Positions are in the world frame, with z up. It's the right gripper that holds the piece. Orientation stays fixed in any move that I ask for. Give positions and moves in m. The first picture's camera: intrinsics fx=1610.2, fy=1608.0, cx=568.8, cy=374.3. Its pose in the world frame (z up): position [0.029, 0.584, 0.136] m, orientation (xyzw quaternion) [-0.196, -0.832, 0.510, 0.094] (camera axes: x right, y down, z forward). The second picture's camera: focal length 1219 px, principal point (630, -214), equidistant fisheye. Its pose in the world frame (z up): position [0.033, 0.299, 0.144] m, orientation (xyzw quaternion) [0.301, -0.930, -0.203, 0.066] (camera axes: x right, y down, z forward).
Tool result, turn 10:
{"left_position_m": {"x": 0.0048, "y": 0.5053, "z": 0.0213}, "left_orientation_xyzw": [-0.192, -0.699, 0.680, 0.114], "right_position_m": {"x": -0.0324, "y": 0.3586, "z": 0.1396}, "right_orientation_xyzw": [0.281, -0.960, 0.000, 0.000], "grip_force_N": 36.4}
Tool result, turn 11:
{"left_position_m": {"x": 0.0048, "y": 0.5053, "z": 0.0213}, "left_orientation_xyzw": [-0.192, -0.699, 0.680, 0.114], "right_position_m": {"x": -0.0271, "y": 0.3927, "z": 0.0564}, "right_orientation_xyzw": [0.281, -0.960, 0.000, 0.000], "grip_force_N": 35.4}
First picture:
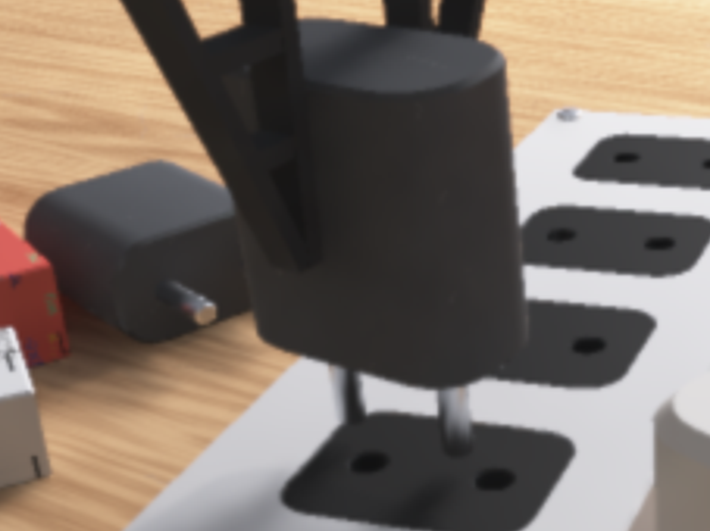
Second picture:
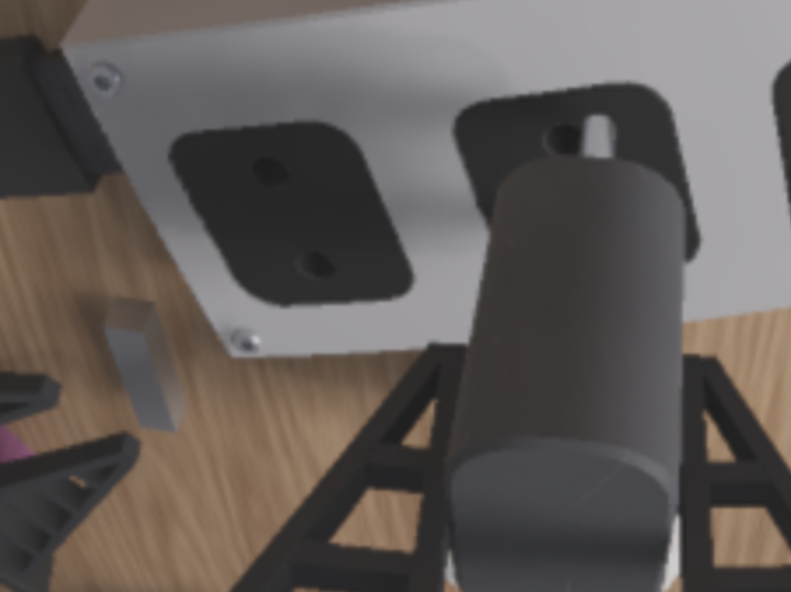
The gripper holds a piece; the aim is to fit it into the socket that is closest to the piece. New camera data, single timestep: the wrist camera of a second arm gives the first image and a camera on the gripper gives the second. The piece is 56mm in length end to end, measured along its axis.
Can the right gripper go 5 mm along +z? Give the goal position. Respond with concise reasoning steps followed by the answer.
Now at {"x": -0.0271, "y": 0.3927, "z": 0.0564}
Move by {"x": 0.0000, "y": 0.0000, "z": 0.0050}
x: -0.0271 + 0.0000 = -0.0271
y: 0.3927 + 0.0000 = 0.3927
z: 0.0564 + 0.0050 = 0.0614
So: {"x": -0.0271, "y": 0.3927, "z": 0.0614}
